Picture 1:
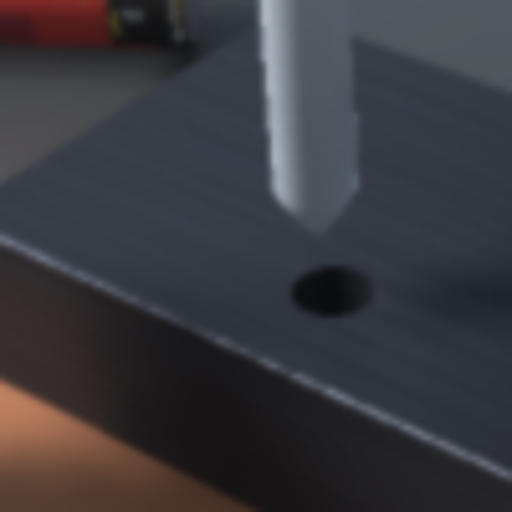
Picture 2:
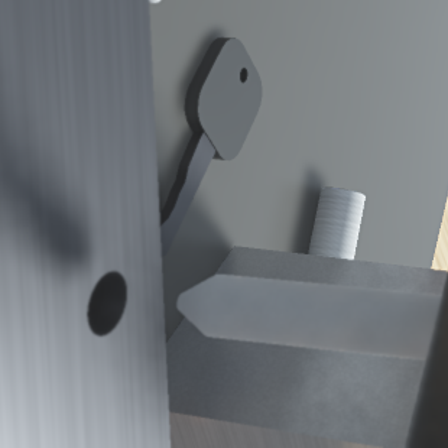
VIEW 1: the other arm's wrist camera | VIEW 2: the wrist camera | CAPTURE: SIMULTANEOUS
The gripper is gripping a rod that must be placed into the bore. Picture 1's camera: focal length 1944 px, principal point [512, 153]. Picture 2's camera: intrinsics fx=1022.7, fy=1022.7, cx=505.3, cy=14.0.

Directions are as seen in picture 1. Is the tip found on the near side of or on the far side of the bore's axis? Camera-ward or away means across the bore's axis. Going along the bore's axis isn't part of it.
near side

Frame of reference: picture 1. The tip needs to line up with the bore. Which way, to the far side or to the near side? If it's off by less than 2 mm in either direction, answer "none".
far side

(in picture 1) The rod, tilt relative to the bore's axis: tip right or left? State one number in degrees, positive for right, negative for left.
1

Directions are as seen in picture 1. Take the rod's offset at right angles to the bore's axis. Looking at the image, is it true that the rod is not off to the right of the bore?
Yes

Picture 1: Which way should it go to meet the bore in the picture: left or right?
Right

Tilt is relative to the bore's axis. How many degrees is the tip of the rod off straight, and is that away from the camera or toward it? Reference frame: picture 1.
2°, away from the camera

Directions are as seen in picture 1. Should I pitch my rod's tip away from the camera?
No.
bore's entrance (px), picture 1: [332, 291]
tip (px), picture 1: [318, 226]
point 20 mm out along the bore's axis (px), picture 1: [328, 154]
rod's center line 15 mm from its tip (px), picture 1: [312, 121]
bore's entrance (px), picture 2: [107, 303]
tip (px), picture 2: [181, 301]
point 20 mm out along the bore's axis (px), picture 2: [218, 318]
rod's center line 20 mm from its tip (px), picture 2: [296, 313]
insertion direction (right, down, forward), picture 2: [-0.96, -0.05, 0.26]
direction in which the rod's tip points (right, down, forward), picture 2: [-0.98, -0.03, 0.22]
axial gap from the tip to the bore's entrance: 11.6 mm
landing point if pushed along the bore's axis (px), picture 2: [118, 293]
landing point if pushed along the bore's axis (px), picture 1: [320, 304]
